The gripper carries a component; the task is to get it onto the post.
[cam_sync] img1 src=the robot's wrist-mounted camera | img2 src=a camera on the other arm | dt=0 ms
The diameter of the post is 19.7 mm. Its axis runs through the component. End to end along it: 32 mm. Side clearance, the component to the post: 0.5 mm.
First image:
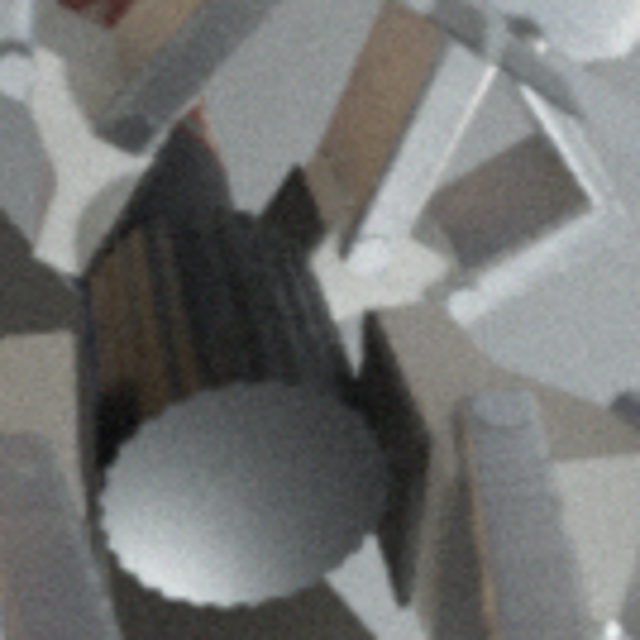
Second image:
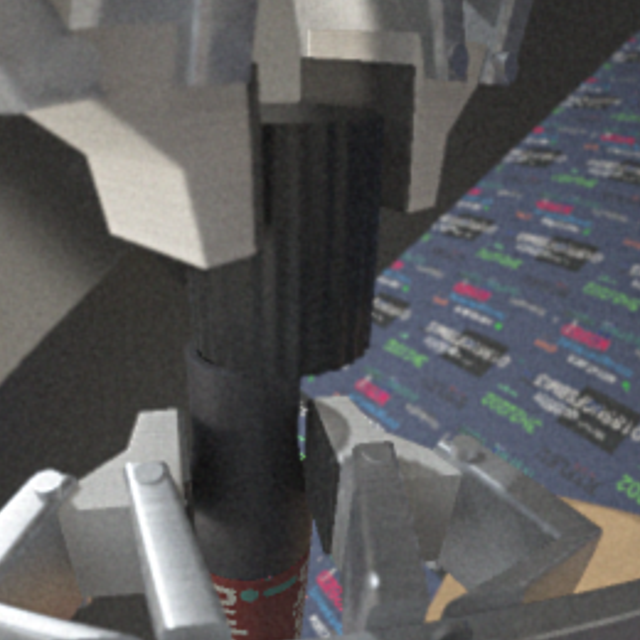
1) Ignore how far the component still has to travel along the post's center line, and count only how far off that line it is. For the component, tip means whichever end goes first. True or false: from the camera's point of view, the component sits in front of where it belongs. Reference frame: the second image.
True
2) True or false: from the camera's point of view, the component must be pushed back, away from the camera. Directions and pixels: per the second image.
True
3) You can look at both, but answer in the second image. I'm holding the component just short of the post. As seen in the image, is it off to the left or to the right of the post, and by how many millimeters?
To the right, 5.9 mm
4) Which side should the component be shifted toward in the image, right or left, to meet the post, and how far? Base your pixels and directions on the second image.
Left, 5.9 mm
